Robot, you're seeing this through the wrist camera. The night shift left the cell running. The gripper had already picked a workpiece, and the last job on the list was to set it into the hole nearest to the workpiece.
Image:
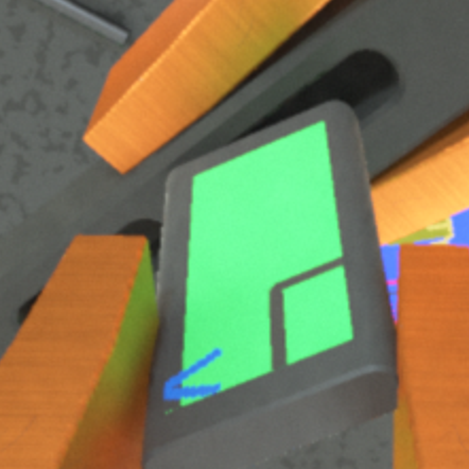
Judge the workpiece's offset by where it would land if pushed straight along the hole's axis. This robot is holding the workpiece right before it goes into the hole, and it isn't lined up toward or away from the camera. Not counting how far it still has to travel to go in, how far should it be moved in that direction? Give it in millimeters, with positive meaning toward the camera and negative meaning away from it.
+4 mm

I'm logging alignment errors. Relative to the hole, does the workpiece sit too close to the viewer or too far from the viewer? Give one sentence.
It sits too far from the viewer.

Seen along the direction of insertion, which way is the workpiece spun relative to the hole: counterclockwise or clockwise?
It's spun clockwise.

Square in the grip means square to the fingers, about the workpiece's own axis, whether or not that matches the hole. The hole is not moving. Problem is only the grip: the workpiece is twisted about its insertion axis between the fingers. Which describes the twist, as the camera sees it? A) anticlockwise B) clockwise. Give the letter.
A

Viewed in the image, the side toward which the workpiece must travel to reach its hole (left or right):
Right

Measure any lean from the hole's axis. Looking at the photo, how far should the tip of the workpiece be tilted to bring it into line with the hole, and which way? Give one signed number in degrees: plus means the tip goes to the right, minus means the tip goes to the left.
2.1°

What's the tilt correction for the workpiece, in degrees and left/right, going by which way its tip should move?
2.1° right

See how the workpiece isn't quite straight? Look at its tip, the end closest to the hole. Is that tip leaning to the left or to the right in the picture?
Left
